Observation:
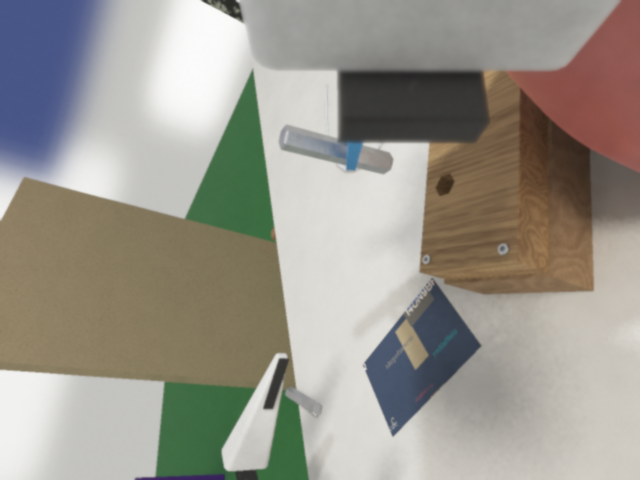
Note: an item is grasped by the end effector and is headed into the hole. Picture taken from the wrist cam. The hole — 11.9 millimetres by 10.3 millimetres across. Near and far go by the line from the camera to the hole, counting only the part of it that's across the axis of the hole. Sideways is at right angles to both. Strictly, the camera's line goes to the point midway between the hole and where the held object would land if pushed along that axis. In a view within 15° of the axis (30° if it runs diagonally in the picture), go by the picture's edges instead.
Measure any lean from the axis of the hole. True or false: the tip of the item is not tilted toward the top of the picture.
False
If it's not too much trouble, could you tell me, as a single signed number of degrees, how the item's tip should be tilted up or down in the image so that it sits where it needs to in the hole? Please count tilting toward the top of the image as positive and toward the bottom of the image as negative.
-7°
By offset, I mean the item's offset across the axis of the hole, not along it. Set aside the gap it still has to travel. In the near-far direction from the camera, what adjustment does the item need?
Move it nearer the camera.
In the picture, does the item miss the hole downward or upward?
It misses downward in the picture.
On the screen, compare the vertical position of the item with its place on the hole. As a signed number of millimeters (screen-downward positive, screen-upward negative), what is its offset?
+1.5 mm
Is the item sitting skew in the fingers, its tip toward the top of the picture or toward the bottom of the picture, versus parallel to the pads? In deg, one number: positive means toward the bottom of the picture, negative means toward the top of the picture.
0
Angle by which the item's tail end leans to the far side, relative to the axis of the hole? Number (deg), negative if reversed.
1
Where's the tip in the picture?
(387,163)
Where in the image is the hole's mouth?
(444,184)
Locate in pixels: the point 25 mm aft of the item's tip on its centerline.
(339,151)
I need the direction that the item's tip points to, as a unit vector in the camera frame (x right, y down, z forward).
[0.90, 0.13, 0.42]
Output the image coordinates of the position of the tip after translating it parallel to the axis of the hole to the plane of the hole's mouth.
(438,185)
